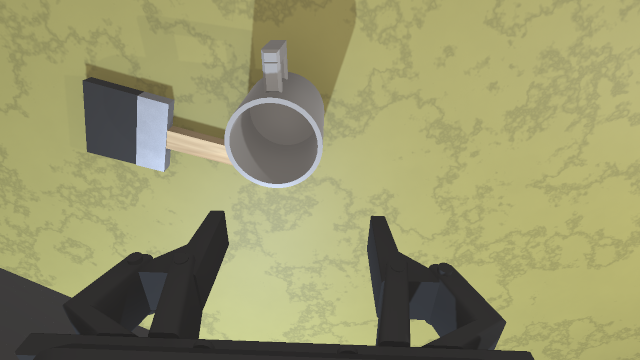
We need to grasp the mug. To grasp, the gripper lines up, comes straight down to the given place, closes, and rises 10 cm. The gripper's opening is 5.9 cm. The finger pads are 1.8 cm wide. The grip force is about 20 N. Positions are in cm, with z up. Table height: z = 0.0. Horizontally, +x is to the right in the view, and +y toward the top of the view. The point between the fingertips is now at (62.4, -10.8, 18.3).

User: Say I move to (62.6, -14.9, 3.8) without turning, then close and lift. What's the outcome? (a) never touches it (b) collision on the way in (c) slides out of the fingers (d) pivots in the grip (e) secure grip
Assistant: b

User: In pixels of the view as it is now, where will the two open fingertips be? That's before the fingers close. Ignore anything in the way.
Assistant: (281, 159) and (351, 162)

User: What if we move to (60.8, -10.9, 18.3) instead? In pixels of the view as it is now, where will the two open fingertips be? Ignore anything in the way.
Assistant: (188, 231) and (329, 235)
